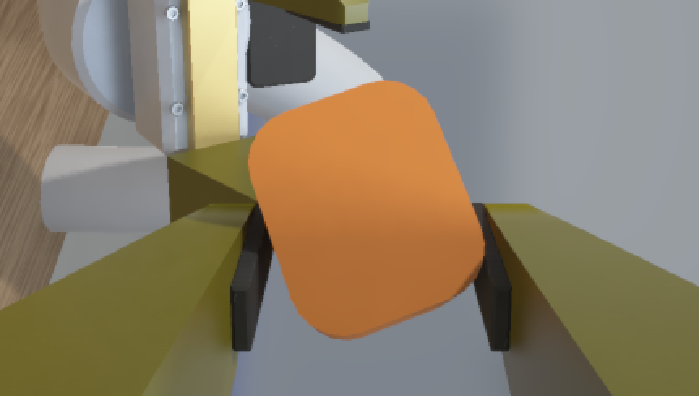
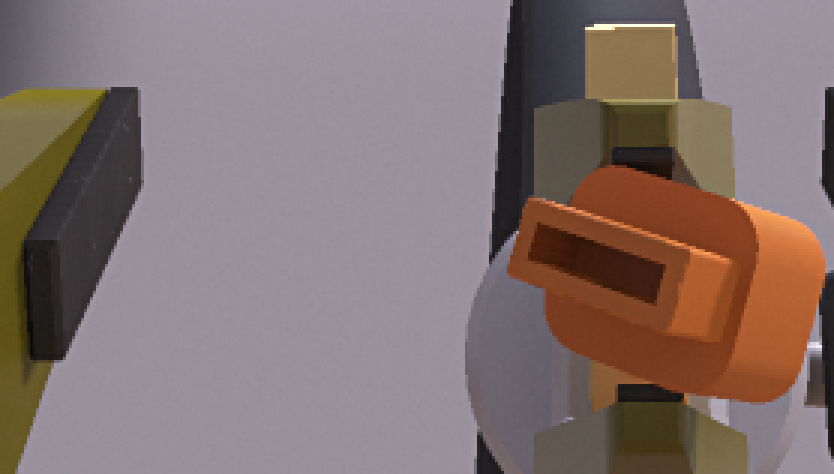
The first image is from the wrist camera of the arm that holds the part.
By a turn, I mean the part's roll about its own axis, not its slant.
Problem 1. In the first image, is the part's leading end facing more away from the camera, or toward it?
Away

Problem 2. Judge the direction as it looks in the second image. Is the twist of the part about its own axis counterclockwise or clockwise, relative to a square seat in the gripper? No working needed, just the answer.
Clockwise

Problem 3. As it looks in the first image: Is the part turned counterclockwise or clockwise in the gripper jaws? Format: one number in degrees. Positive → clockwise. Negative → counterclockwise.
-20
